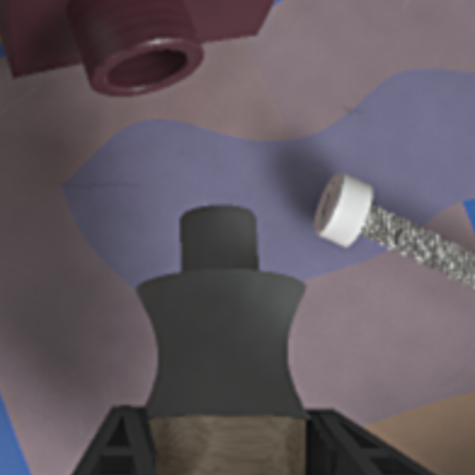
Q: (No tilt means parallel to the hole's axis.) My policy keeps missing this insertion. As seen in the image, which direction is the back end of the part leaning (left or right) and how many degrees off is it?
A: Left, 13 degrees
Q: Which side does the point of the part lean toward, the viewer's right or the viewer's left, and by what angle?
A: The viewer's right, 13°
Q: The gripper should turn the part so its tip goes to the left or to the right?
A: So the tip goes to the left.
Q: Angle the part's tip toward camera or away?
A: toward
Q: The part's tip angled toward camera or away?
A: away
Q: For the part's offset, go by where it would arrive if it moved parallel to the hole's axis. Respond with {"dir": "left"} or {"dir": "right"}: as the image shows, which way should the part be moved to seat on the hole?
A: {"dir": "left"}
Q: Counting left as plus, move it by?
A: 4.1 mm
